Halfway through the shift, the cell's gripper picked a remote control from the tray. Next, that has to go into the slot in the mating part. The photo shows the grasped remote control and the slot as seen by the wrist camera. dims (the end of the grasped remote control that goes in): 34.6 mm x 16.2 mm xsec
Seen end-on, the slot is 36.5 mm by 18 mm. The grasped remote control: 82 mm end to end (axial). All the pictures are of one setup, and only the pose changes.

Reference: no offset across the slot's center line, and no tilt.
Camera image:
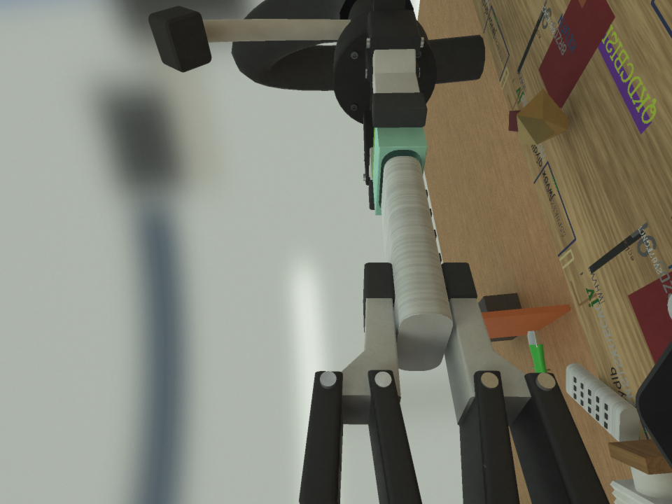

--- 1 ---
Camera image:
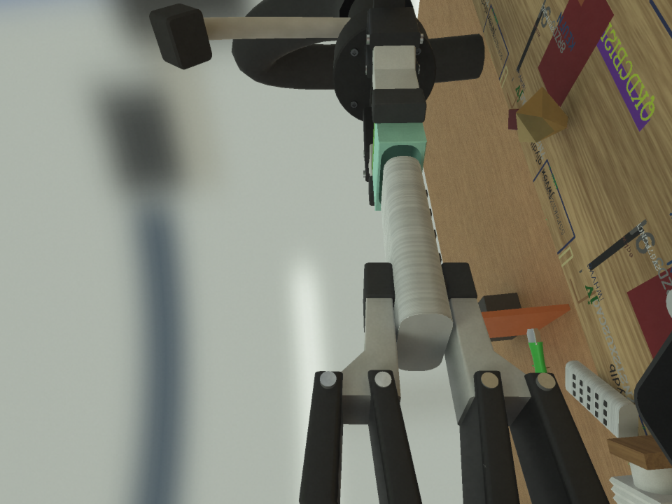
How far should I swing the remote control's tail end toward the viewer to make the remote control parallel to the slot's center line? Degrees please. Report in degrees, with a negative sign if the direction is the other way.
0

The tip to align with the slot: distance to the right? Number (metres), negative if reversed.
0.0002

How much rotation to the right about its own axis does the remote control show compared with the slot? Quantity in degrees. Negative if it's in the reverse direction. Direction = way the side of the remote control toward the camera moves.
0

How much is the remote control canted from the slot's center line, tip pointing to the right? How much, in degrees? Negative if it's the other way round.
0

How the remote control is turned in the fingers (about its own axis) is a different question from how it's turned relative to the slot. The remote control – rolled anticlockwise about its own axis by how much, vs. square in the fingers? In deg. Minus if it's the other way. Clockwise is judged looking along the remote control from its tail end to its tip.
0

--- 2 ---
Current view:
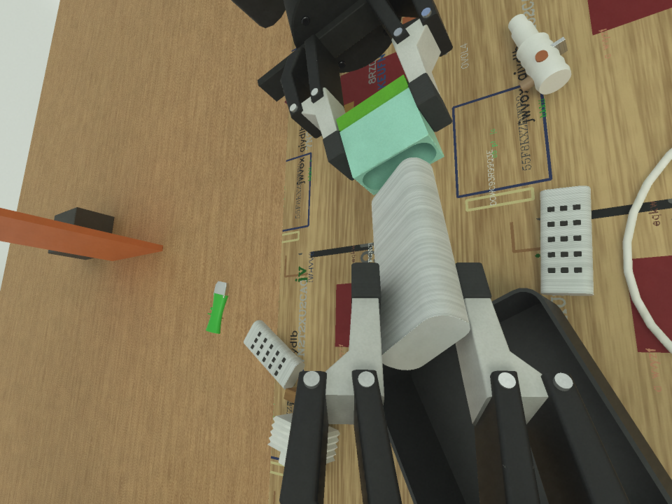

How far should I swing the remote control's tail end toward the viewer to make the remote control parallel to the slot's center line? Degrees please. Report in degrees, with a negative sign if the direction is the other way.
-19

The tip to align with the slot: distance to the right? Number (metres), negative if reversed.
0.0022

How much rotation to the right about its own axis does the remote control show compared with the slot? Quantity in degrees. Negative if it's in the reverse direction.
-27

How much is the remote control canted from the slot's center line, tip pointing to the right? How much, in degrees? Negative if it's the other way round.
7

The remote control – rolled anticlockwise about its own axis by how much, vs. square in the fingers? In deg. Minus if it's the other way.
-29
